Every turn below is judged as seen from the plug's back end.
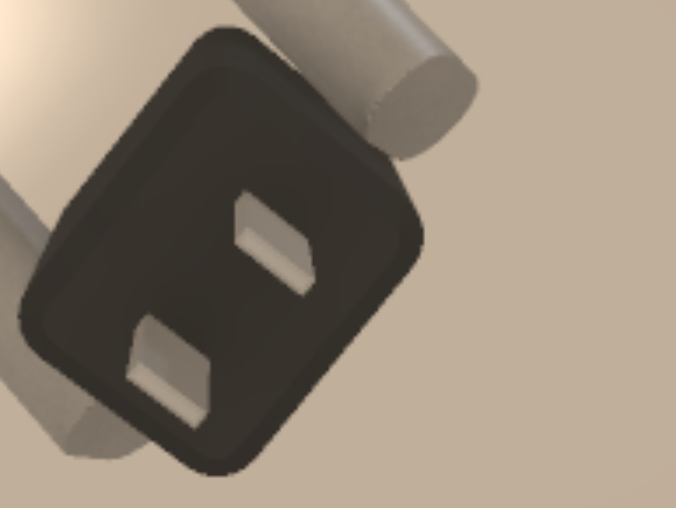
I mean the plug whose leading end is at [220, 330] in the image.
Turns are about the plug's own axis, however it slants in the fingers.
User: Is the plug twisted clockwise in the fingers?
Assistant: yes
